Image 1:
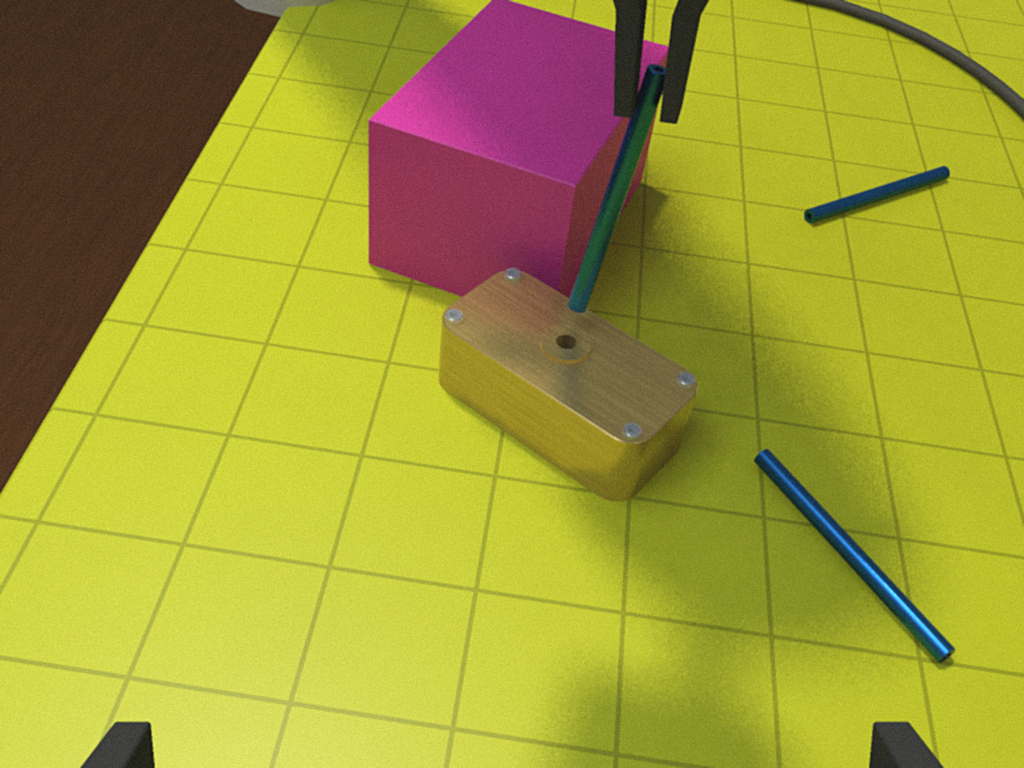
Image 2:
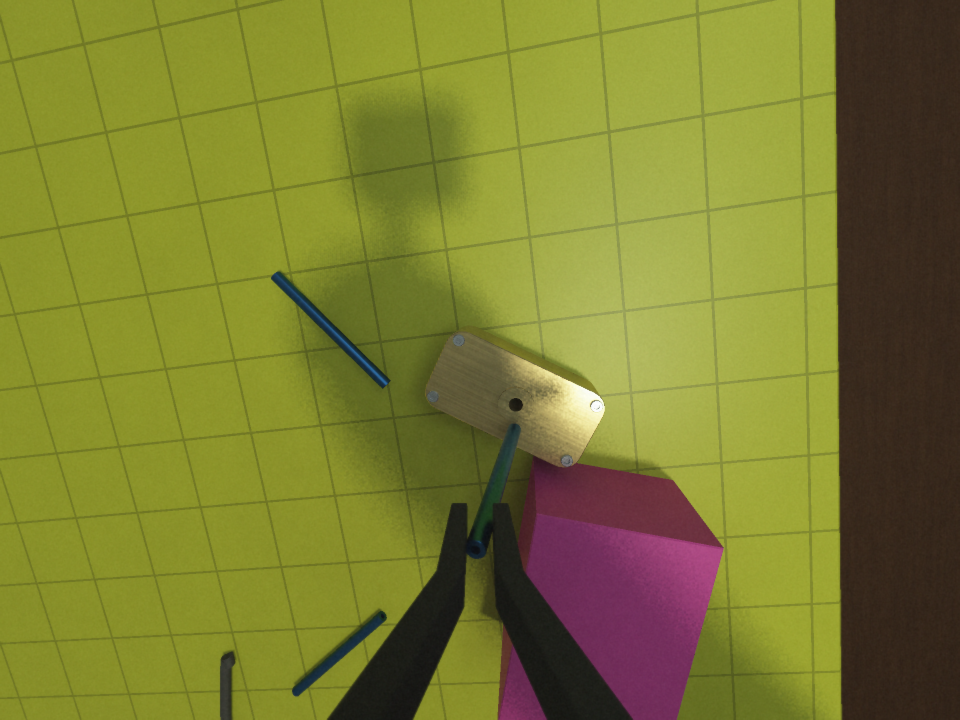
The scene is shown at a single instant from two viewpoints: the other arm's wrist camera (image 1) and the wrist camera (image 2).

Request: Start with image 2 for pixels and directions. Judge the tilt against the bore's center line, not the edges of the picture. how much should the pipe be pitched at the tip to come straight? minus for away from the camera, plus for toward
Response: -6°

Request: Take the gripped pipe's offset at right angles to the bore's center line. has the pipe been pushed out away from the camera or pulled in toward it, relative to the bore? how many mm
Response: pushed out away from the camera, 10.1 mm

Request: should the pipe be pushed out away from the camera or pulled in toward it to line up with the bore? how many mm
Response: pulled in toward the camera, 10.1 mm

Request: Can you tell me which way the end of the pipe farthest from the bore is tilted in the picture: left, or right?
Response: Left

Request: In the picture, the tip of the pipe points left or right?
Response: right

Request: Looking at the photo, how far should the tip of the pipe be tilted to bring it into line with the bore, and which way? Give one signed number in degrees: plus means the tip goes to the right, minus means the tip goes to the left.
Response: -6°
